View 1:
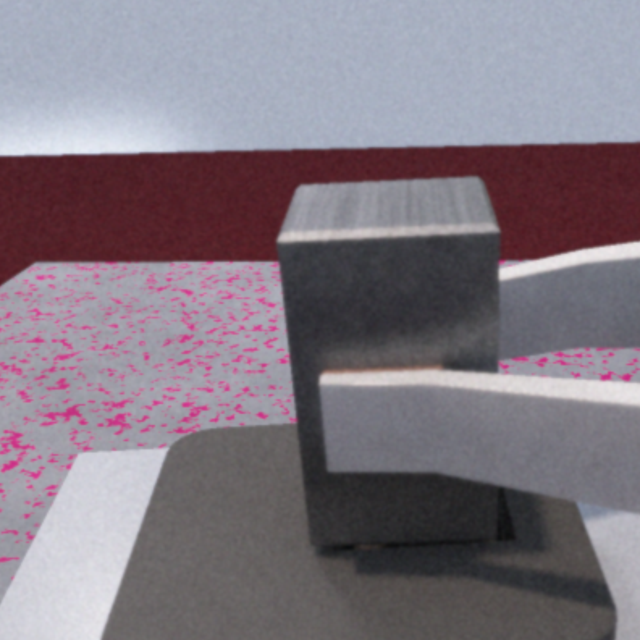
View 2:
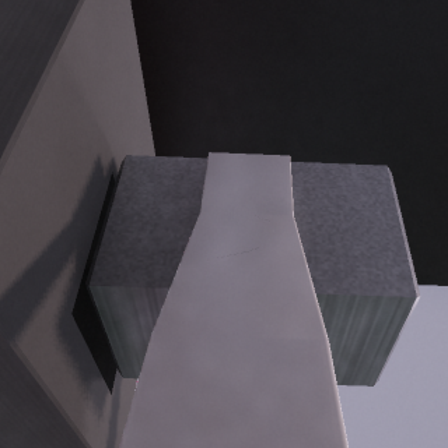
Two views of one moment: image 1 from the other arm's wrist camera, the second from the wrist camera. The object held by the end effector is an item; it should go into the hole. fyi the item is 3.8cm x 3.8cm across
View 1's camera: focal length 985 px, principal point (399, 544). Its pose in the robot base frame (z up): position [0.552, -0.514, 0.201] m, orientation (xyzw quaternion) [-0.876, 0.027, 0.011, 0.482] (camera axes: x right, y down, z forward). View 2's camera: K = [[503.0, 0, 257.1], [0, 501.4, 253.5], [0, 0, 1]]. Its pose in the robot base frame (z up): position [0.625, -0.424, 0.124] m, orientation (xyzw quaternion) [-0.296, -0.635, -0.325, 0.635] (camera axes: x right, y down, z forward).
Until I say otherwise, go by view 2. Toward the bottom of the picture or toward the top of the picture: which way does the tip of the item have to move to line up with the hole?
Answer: Down

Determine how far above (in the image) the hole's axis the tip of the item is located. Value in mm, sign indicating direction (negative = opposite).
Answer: 4.3

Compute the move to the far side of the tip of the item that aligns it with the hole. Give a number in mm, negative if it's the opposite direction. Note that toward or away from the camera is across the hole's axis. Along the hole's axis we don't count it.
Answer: -0.1
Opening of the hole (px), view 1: (419, 500)
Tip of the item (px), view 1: (403, 499)
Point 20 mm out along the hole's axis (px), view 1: (416, 418)
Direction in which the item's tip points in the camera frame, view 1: [0.05, 0.84, 0.54]
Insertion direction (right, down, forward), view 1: [0.05, 0.84, 0.54]
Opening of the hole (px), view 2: (111, 286)
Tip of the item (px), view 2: (119, 268)
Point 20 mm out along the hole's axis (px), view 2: (196, 289)
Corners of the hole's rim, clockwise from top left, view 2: (112, 171), (137, 269), (111, 395), (71, 314)
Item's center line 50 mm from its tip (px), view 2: (329, 276)
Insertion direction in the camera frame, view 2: [-1.00, -0.04, -0.02]
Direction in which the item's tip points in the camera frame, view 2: [-1.00, -0.04, -0.02]
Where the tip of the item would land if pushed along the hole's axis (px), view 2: (113, 268)
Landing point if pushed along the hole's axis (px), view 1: (403, 506)

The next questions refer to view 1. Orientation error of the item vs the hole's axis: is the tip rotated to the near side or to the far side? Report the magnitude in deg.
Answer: 0 degrees
